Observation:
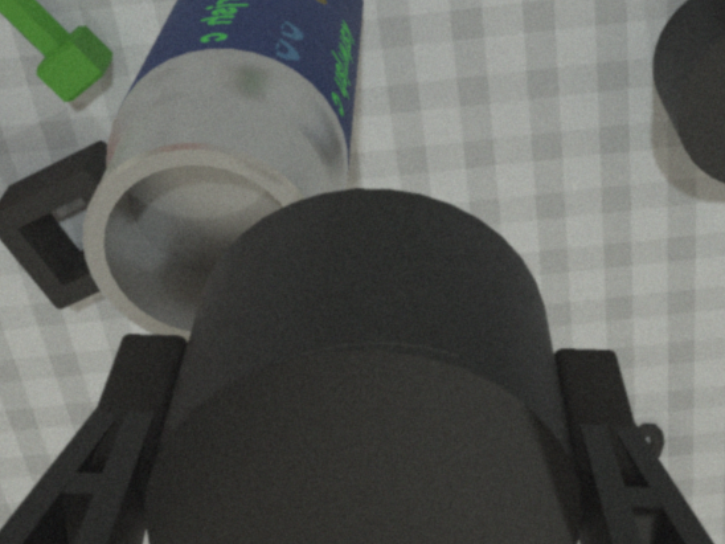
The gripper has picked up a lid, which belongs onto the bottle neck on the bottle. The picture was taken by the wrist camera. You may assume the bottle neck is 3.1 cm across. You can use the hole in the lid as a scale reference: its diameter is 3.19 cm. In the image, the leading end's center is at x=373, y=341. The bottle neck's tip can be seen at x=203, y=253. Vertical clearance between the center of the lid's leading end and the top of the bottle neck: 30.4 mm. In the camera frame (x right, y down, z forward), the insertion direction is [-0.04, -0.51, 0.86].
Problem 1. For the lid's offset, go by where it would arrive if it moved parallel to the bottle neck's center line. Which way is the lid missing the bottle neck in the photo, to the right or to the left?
It's missing it to the right.
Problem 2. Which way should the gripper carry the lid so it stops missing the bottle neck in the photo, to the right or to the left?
It should carry it to the left.
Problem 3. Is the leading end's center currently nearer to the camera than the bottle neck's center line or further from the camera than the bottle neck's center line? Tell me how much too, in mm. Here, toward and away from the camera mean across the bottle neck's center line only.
11.6 mm nearer
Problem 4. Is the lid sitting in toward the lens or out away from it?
in
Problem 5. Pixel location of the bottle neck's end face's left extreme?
x=86, y=233
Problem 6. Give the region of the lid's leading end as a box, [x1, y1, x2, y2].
[196, 188, 547, 473]
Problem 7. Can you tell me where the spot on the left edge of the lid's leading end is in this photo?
x=197, y=313
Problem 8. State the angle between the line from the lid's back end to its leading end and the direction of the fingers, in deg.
0
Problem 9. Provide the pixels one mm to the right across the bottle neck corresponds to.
7.8
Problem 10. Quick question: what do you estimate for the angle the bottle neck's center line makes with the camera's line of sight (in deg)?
32
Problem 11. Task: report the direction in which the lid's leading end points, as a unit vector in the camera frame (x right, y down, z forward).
[-0.03, -0.51, 0.86]
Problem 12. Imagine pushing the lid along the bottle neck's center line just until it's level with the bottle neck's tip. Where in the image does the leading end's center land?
x=378, y=204
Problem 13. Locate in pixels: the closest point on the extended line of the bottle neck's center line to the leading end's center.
x=160, y=398
